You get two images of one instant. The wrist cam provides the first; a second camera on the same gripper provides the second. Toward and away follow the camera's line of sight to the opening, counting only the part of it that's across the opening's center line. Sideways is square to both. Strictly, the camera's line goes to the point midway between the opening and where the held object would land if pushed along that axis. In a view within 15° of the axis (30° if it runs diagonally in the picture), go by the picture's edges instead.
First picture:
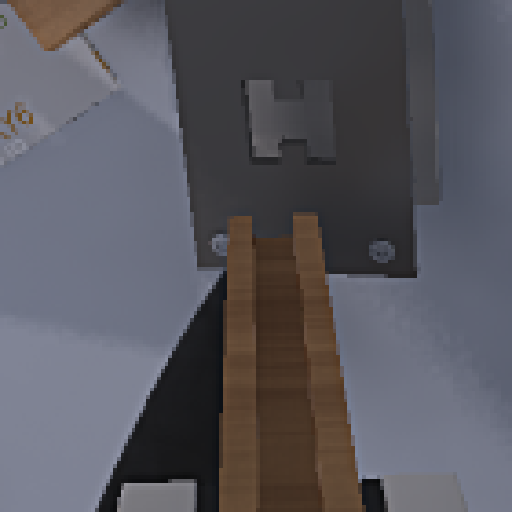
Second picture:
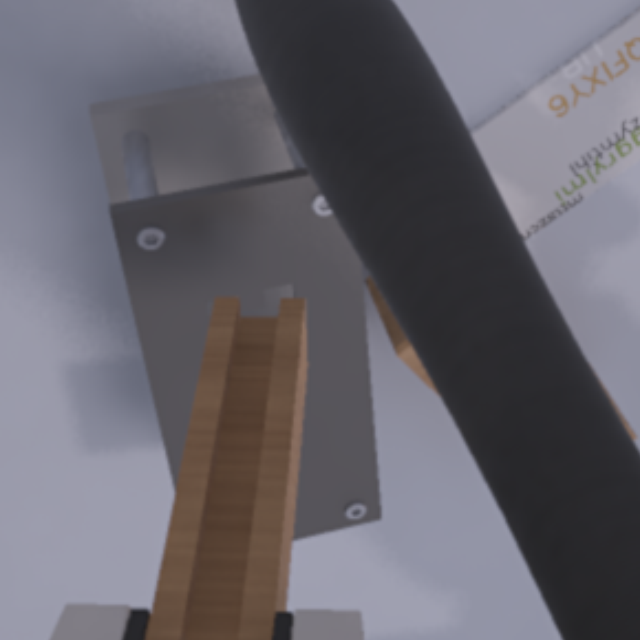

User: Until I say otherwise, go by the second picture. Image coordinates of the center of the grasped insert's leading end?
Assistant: (262,332)
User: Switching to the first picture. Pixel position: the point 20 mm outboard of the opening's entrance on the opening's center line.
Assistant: (259,172)
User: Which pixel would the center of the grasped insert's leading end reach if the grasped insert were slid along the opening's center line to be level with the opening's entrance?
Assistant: (299,200)
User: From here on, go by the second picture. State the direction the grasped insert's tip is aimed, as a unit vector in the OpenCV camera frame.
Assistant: [0.03, -0.55, 0.83]
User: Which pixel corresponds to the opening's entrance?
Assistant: (256,326)
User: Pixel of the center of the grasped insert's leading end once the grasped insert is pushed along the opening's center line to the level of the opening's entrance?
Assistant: (242,261)
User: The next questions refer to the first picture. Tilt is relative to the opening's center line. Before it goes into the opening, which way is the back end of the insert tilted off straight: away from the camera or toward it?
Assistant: The back end is tilted 7° toward the camera.
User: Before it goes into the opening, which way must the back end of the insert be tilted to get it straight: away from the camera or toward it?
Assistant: The back end must be tilted 7° away from the camera.
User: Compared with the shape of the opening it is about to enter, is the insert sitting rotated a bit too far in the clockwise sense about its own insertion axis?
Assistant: Yes
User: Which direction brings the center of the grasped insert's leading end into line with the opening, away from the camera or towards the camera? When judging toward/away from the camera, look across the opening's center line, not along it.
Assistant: Towards
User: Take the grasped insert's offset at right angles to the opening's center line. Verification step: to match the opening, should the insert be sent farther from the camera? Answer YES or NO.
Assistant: NO
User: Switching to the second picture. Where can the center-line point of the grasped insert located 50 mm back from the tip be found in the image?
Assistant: (222,614)
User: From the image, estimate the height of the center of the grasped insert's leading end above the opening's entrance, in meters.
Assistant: 0.0189 m
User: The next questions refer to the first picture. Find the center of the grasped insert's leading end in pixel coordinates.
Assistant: (273,254)
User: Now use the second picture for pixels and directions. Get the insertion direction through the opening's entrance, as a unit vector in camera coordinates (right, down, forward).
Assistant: [-0.23, -0.53, 0.82]
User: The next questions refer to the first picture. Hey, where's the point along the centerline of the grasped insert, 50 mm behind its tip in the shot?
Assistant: (287,489)
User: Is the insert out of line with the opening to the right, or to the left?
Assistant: right
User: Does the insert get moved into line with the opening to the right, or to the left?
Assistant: left
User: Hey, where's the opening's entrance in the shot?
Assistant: (289,122)
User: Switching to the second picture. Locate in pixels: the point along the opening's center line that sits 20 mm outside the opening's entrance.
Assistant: (277,404)
